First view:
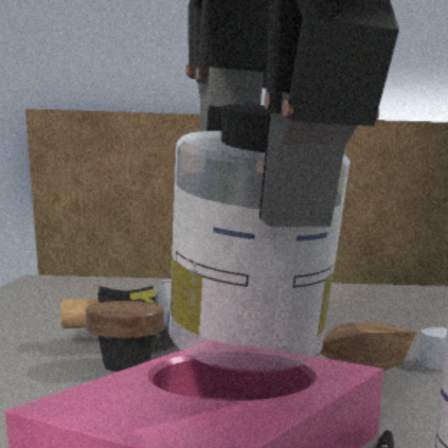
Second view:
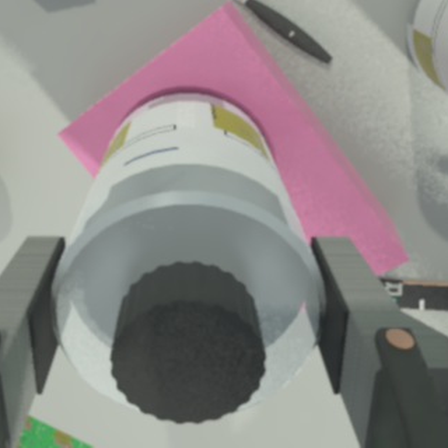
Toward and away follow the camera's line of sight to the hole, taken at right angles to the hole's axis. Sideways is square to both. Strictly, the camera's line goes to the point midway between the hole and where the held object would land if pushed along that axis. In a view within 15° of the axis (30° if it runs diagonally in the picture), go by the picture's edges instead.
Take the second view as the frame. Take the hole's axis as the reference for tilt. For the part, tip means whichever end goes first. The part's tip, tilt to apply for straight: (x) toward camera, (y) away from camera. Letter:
x

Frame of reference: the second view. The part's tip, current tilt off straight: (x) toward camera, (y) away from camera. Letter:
y

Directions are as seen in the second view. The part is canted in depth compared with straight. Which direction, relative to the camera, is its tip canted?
Away from the camera

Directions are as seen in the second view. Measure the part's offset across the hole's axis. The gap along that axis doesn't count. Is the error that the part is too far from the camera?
No

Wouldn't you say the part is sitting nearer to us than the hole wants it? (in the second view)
Yes

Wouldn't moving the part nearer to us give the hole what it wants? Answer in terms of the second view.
No

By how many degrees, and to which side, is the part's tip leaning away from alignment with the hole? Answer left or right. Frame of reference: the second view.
10 degrees, left
